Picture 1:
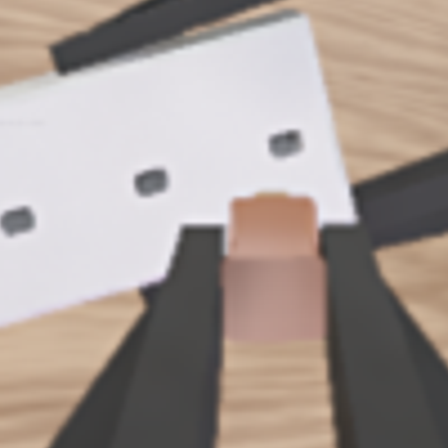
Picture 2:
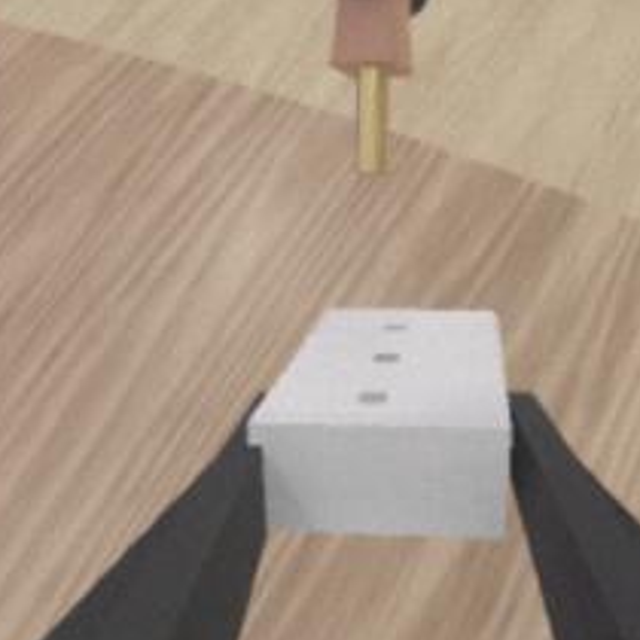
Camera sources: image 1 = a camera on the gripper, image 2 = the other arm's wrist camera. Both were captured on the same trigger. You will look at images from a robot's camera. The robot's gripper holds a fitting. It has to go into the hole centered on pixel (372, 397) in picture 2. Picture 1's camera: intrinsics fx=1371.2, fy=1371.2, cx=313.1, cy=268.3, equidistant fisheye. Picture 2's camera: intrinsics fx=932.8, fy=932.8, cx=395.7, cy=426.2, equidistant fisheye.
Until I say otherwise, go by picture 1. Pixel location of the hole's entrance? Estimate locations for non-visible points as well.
[286, 144]

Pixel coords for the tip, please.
[272, 202]

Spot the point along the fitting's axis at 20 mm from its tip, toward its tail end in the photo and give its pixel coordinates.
[273, 246]

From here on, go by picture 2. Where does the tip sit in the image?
[371, 174]

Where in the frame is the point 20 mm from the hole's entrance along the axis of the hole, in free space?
[371, 245]

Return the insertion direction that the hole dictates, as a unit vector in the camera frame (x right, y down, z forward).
[0.00, 0.95, 0.32]

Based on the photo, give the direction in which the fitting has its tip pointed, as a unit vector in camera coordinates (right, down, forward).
[-0.01, 0.99, 0.16]

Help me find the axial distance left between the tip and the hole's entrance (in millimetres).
28.6 mm

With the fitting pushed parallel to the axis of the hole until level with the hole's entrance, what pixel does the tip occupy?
[373, 382]

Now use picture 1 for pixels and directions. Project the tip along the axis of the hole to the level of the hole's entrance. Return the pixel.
[240, 161]

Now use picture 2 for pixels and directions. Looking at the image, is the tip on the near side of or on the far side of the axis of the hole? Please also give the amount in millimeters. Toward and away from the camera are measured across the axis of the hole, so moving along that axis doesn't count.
Far side, 7.2 mm

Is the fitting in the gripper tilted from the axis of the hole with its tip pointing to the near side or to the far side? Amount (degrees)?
Near side, 10 degrees

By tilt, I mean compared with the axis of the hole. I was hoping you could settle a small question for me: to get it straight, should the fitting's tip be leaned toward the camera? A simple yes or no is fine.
No

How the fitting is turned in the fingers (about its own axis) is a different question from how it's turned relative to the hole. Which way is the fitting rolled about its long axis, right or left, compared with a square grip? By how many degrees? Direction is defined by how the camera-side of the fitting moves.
Unclear from this view: probably between 13 degrees left and 20 degrees right. I'd look again from closer, or from another side.

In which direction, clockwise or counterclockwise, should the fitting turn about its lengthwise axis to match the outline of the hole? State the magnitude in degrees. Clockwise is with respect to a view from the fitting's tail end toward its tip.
Can't tell exactly from this view: somewhere between 8 degrees counterclockwise and 41 degrees counterclockwise. A closer look or another angle would help.

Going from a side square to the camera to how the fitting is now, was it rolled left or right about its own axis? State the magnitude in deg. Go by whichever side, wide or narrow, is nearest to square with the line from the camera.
Can't tell exactly from this view: probably between 36 degrees left and 3 degrees right. A closer look or another angle would help.

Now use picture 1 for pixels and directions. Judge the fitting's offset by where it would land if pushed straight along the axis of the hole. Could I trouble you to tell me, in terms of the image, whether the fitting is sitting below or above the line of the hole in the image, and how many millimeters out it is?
Below, 2.4 mm
